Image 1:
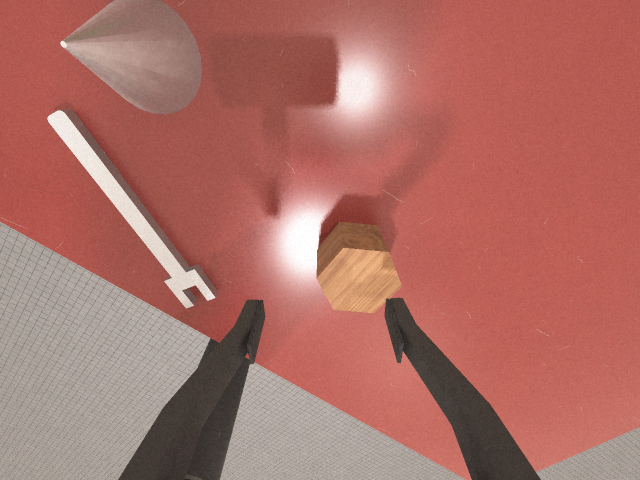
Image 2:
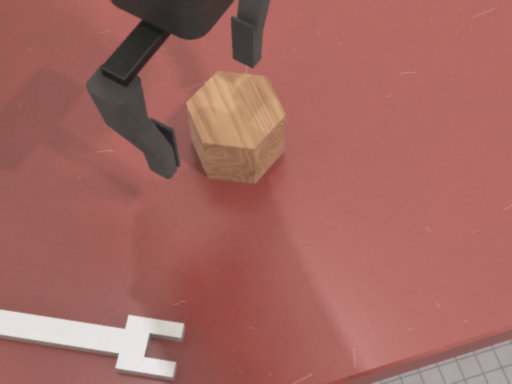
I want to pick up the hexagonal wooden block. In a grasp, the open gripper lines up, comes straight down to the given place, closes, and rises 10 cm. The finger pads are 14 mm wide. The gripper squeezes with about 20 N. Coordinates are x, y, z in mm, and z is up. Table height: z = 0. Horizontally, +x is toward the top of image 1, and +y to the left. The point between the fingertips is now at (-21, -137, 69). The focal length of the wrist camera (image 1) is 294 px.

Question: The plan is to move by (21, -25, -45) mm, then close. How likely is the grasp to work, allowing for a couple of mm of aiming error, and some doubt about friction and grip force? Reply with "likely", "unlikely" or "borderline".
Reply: borderline
